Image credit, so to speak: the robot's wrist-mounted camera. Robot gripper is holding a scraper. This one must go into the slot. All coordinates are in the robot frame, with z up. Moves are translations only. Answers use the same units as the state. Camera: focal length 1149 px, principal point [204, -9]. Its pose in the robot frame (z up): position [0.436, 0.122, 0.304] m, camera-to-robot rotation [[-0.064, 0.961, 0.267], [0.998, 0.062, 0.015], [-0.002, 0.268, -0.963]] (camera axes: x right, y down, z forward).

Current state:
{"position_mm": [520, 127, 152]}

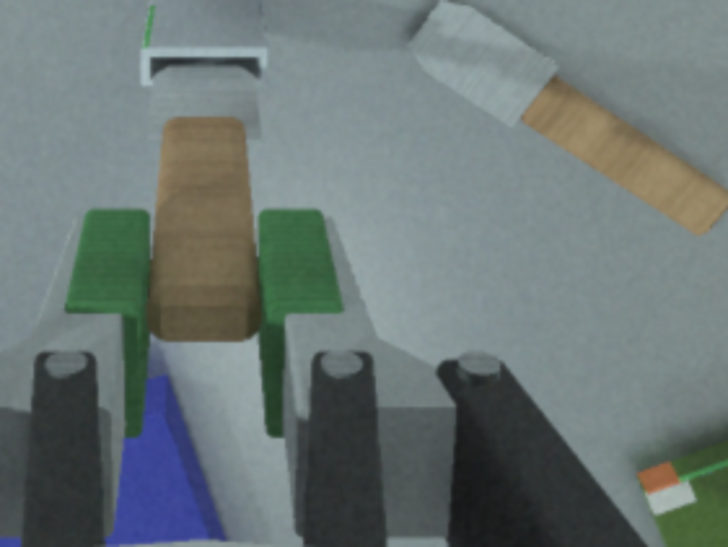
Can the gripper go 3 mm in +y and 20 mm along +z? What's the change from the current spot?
[0, 3, 20]
